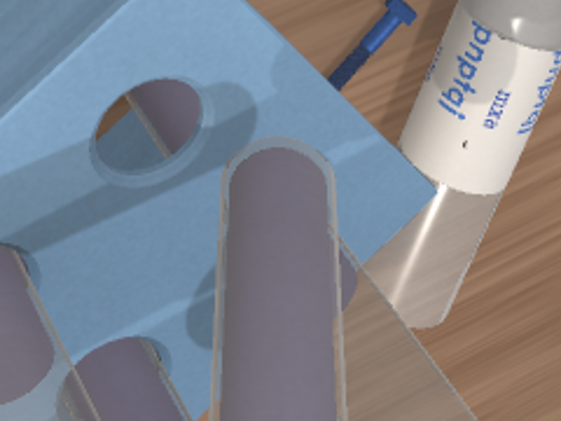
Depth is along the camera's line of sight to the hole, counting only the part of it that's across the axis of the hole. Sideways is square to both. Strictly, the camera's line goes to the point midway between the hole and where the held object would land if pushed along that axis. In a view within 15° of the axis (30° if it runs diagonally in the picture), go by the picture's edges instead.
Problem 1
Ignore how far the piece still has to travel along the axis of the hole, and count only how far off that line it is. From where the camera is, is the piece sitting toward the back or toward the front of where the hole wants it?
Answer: back

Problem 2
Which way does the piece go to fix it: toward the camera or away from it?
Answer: Toward the camera, 3.9 mm.

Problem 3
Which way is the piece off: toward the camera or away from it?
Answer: Away from the camera, 3.9 mm.

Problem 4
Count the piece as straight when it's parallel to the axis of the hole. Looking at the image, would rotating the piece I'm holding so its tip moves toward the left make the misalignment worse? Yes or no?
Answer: No

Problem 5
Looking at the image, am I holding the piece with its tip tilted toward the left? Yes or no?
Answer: No

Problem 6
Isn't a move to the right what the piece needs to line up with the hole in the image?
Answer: No

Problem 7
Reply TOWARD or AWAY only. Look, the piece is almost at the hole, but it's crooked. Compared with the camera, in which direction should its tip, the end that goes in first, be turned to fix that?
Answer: TOWARD
